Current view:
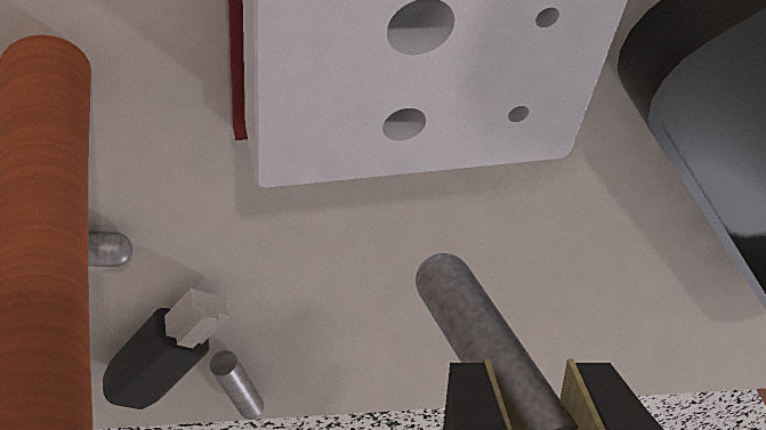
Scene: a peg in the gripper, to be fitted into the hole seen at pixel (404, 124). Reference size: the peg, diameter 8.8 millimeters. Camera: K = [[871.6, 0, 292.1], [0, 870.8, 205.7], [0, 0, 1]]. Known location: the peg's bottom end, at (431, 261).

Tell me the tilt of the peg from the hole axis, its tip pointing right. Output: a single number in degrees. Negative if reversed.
-12
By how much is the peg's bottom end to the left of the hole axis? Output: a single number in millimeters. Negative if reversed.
+3.4
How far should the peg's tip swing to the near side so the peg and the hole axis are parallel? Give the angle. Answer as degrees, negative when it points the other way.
0
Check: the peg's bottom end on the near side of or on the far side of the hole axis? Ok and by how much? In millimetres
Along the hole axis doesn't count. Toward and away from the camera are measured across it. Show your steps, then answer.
Tip at (431, 261), hole at (404, 124)
Gap along the axis ≈ 43.5 mm
Pushed straight in, it lands at (372, 84)
Its miss has a component of 48.4 px to the near side
Scale that way ≈ 3.58 px/mm
Offset = 48.4 / 3.58 = 13.5 mm
So: near side, 13.5 mm
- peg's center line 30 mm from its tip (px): (530, 414)
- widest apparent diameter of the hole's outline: 45 px
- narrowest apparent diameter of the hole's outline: 31 px
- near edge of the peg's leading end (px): (428, 254)
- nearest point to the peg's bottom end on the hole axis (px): (465, 297)
